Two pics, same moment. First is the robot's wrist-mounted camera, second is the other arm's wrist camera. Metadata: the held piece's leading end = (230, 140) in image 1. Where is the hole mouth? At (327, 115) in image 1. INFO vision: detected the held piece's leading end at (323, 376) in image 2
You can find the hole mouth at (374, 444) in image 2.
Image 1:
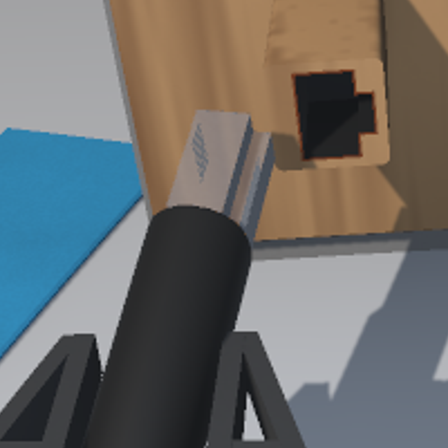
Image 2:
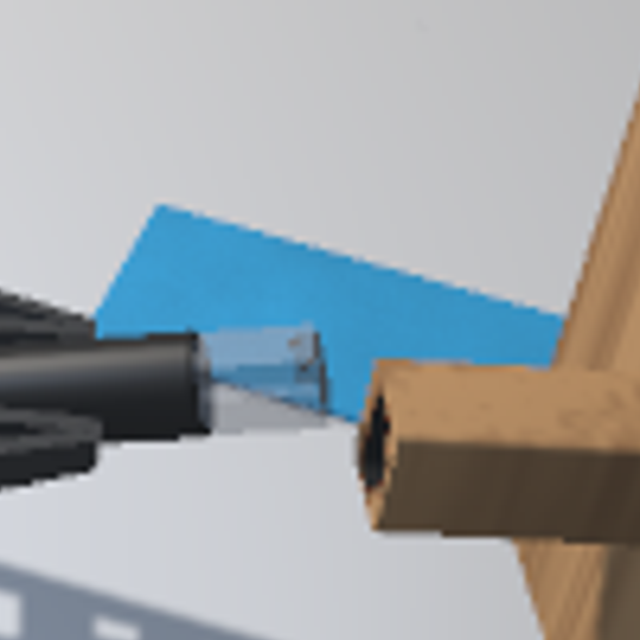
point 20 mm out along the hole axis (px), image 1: (323, 204)
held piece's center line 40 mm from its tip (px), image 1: (149, 428)
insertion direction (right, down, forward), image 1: [0.00, -0.66, 0.75]
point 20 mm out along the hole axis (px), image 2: (207, 435)
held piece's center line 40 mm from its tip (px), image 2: (15, 396)
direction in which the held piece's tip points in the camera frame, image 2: [0.95, -0.10, -0.30]
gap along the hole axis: 0.44 cm
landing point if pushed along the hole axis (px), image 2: (358, 378)
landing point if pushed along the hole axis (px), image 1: (233, 122)
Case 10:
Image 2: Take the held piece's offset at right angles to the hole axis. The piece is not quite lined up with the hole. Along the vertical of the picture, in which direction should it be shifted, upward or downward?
Downward
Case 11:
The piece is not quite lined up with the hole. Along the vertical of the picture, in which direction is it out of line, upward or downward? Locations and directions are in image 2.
Upward
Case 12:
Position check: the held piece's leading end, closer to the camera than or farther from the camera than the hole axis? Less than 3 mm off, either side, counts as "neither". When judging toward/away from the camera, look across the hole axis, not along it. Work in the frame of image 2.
farther
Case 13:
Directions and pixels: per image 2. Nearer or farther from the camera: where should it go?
nearer
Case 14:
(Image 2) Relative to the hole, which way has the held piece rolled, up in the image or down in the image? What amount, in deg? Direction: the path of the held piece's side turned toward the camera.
down, 3°
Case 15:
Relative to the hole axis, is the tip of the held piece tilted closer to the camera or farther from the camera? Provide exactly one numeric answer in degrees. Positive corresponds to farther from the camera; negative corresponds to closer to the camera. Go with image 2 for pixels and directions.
-21
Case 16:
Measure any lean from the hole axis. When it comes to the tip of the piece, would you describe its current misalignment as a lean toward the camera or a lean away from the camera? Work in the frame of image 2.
Toward
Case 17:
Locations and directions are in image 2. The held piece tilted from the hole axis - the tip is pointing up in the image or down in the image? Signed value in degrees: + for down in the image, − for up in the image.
-7
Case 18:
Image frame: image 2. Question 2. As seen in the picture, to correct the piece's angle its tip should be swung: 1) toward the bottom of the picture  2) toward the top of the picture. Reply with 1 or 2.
1
